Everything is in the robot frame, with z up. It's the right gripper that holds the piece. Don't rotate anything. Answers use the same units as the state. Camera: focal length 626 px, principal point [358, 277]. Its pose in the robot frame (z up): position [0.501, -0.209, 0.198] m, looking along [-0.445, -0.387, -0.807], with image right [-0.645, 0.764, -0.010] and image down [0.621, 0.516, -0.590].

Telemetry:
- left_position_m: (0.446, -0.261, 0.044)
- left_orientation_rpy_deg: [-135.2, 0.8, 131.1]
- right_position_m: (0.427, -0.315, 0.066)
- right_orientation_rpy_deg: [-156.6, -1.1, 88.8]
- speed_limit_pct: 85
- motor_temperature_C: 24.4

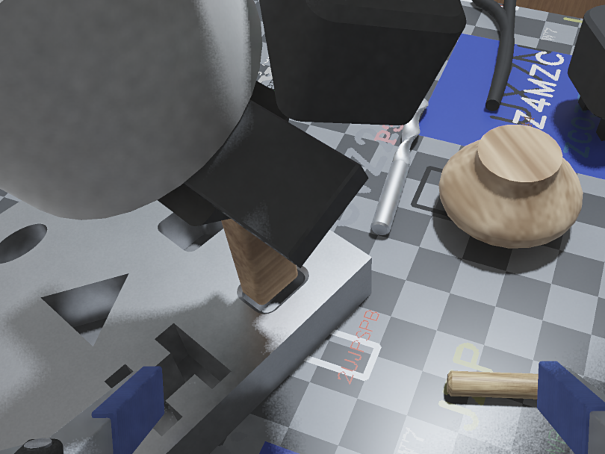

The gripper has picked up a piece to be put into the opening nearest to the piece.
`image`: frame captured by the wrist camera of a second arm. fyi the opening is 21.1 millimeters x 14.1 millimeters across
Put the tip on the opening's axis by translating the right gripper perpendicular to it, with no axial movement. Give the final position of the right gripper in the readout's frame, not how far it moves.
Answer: (0.426, -0.315, 0.066)
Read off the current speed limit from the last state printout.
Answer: 85%
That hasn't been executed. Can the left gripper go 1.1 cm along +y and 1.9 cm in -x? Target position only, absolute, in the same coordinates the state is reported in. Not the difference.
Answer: (0.427, -0.250, 0.044)
